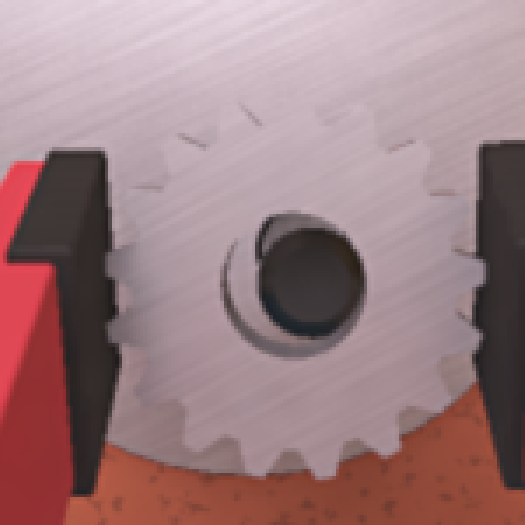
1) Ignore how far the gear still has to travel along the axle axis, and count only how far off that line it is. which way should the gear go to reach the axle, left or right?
right
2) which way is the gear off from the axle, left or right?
left
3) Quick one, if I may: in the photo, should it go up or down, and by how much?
Down, 1 mm
